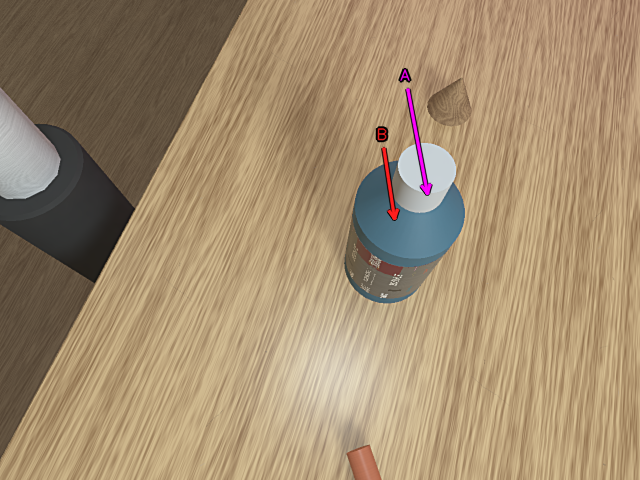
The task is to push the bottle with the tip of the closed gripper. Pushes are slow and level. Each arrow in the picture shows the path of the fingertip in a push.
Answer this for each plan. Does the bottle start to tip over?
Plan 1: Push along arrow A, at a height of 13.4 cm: Yes
